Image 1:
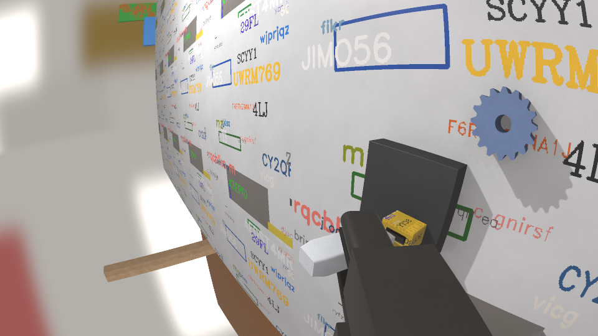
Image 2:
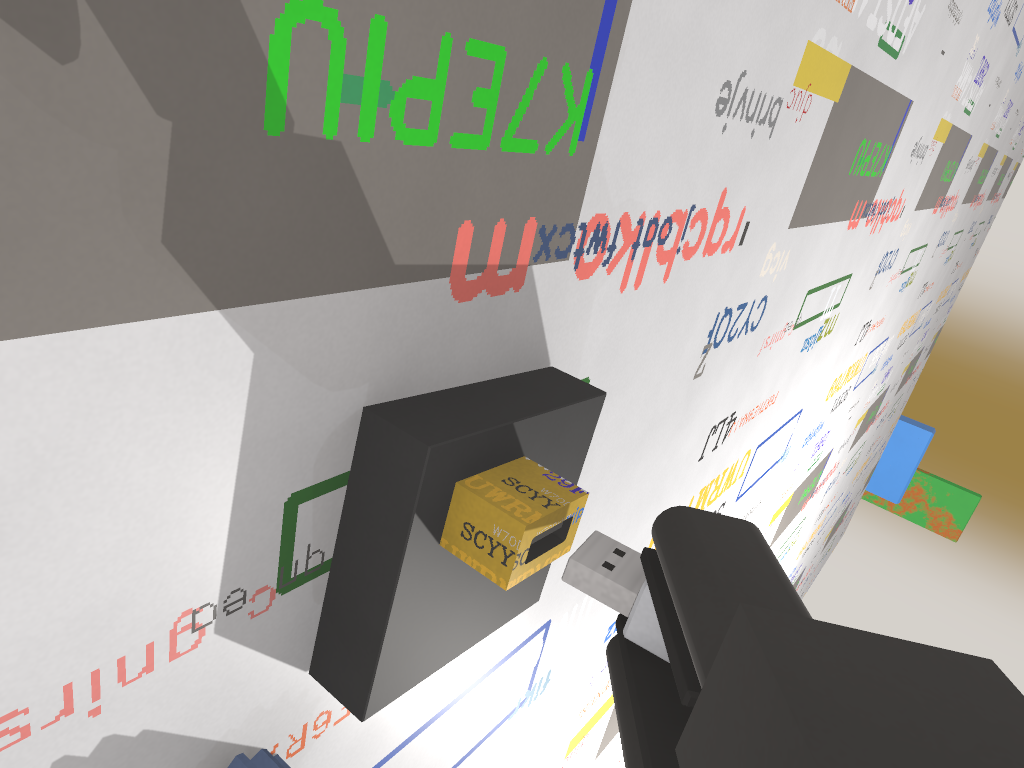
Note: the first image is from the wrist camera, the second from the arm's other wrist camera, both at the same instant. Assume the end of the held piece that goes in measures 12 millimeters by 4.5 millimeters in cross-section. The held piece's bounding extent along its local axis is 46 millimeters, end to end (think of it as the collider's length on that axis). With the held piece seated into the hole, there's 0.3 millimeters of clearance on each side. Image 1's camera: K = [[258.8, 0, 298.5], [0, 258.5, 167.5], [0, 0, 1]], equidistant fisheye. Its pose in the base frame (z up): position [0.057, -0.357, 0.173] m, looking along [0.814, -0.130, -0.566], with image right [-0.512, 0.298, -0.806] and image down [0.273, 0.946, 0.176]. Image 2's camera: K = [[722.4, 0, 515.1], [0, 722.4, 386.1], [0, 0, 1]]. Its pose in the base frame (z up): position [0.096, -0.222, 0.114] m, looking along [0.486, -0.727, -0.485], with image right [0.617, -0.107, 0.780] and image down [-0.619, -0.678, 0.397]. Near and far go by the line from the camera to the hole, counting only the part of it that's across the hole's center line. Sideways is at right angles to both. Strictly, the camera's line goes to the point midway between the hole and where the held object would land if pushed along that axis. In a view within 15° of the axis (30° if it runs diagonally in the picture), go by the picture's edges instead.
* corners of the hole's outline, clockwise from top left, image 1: [386, 226], [406, 237], [403, 245], [384, 234]
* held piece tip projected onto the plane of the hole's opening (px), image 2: [556, 540]
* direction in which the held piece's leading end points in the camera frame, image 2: [-0.85, -0.40, 0.35]
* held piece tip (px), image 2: [578, 553]
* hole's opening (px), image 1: [395, 236]
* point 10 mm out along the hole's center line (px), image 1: [383, 243]
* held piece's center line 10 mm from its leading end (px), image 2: [633, 583]
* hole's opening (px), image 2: [549, 539]
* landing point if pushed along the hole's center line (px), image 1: [391, 231]
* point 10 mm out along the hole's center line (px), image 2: [600, 571]
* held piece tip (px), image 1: [386, 234]
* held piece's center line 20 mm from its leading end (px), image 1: [355, 245]
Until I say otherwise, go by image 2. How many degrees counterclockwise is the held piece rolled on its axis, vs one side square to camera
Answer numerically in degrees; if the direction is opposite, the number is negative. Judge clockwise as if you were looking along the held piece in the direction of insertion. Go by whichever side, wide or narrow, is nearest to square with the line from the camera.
31
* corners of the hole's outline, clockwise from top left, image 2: [532, 538], [573, 515], [565, 540], [524, 565]
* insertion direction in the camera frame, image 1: [0.81, -0.18, 0.57]
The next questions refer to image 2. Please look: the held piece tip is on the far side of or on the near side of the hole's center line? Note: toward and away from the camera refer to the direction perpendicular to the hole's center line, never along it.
far side
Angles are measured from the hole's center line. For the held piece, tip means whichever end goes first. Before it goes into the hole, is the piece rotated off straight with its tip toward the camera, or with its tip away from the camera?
It's rotated with its tip toward the camera.
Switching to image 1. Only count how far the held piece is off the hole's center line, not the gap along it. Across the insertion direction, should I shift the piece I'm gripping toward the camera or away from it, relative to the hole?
I should shift it toward the camera.
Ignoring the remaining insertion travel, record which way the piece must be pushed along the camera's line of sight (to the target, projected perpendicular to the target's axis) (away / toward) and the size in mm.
Toward, 0.7 mm
